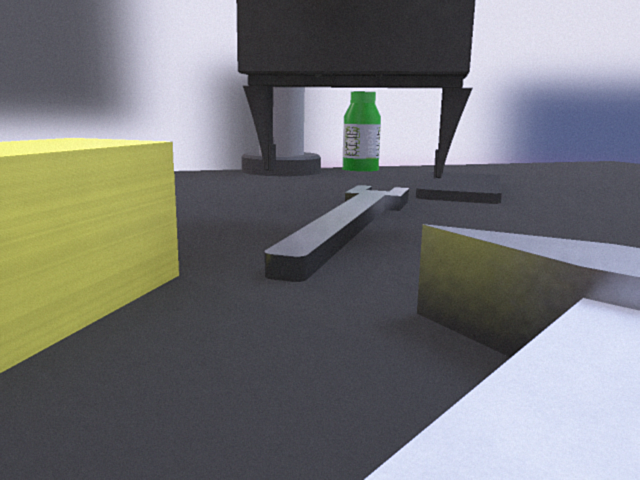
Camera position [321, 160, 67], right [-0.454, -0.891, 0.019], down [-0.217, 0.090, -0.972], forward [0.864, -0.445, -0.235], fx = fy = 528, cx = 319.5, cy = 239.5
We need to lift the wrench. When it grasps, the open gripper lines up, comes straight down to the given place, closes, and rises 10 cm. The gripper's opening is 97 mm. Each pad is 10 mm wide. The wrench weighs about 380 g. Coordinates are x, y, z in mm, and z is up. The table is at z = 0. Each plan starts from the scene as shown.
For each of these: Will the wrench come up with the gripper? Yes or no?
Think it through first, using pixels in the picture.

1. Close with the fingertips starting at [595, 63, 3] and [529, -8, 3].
Open fingertips: [251, 227] and [427, 241]
Their height above the table: 3 mm
Way in: clear.
The fingers overlap it by 8 mm from their tips.
Width at the pads: 17 mm
Once gripped, the pads press on it head-on.
Weight: about 380 g
Center of mass: [352, 215], 45 mm horizontally from the middle of where it's gripped
The pads can hold that.
Answer: Yes

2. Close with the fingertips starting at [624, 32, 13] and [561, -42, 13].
Open fingertips: [281, 198] and [439, 208]
Their height above the table: 13 mm
Way in: clear.
Between the pads: nothing. They close 3 mm short of it.
Answer: No

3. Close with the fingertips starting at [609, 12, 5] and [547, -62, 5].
Open fingertips: [320, 214] and [482, 224]
Their height above the table: 5 mm
Way in: clear.
The fingers overlap it by 6 mm from their tips.
Width at the pads: 17 mm
Once gripped, the pads press on it head-on.
Weight: about 380 g
Center of mass: [352, 215], 1 mm horizontally from the middle of where it's gripped
The pads can hold that.
Answer: Yes

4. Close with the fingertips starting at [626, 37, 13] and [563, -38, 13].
Open fingertips: [273, 199] and [431, 207]
Their height above the table: 13 mm
Way in: clear.
Between the pads: nothing. They close 3 mm short of it.
Answer: No
